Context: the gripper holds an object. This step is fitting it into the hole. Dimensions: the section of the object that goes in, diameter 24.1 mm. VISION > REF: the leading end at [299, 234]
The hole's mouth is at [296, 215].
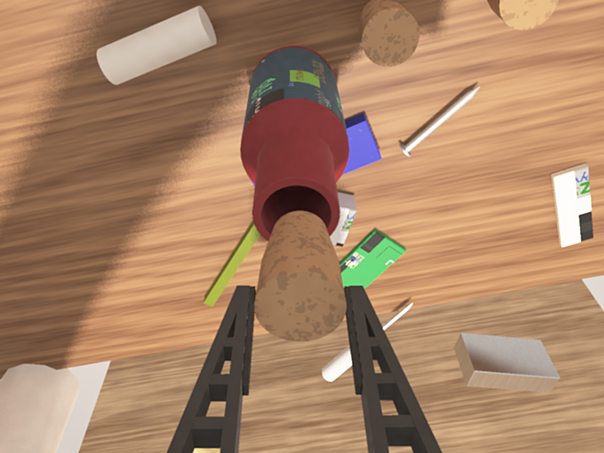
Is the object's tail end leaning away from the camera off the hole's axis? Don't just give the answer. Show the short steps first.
Leading end at [299, 234]
30 mm back along its center line: [300, 292]
If it were straight, that would be at [301, 295]
The difference has a component of 3.8 px toward the camera
At about 2.56 px/mm, that's 3.8 / 2.56 = 1.5 mm
Its tail end leans asin(1.5 / 30) = 3° that way, so its leading end points away from the camera
Answer: no
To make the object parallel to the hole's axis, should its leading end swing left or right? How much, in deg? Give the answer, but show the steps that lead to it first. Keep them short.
Leading end at [299, 234]
30 mm back along its center line: [300, 292]
If it were straight, that would be at [301, 295]
The difference has a component of 1.4 px left
At about 3.47 px/mm, that's 1.4 / 3.47 = 0.4 mm
Its tail end leans asin(0.4 / 30) = 1° that way, so its leading end points right
Answer: left, 1°
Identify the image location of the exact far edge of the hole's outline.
[297, 243]
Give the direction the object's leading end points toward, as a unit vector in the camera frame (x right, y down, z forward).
[-0.01, -0.54, 0.84]
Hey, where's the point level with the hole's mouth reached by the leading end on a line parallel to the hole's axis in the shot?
[299, 216]
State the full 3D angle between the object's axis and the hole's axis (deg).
3°
